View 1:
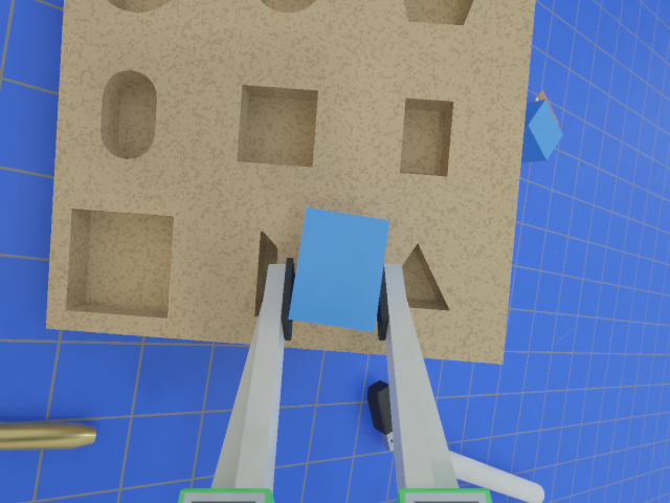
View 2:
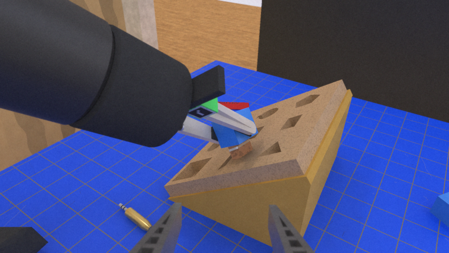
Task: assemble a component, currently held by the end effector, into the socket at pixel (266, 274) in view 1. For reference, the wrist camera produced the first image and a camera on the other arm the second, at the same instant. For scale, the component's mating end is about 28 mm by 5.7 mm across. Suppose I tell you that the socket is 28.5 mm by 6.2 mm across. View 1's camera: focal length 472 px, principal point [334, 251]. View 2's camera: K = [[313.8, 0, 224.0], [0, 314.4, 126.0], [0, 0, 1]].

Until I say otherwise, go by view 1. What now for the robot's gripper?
Swing the component's rear end 3° left and 11° toward the bottom of the picture, pivoting on its leading end. Roll it 4° counterclockwise, as seen from its rear end. Shift the component 22.3 mm left and 1.9 mm toward the top of the picture. Then slide it straight in.
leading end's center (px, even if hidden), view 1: [334, 281]
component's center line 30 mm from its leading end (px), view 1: [338, 271]
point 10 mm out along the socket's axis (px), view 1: [261, 277]
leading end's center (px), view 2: [244, 153]
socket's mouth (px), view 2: [227, 160]
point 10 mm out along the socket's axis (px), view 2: [222, 151]
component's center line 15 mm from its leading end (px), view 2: [238, 137]
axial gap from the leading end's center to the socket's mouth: 2.6 mm
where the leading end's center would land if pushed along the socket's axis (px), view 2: [246, 156]
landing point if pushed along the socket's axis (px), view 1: [334, 280]
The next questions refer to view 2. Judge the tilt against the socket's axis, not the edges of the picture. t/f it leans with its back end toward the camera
false
